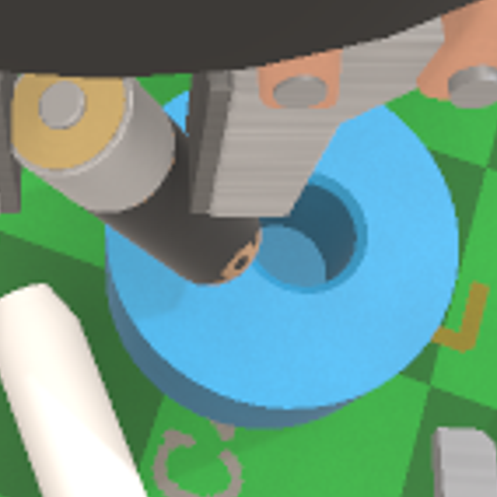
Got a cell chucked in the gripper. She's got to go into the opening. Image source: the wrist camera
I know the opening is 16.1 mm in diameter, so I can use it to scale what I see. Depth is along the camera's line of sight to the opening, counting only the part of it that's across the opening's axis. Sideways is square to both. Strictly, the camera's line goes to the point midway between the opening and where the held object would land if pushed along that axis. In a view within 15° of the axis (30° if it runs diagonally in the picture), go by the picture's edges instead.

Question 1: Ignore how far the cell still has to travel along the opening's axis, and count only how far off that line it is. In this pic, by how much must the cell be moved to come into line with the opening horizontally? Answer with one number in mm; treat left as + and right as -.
-11 mm
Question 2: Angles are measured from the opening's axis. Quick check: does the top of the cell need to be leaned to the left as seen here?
No.
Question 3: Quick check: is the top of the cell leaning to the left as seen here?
Yes.
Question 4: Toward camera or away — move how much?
9 mm away from the camera.
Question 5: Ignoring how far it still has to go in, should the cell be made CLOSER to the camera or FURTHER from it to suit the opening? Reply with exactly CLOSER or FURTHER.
FURTHER
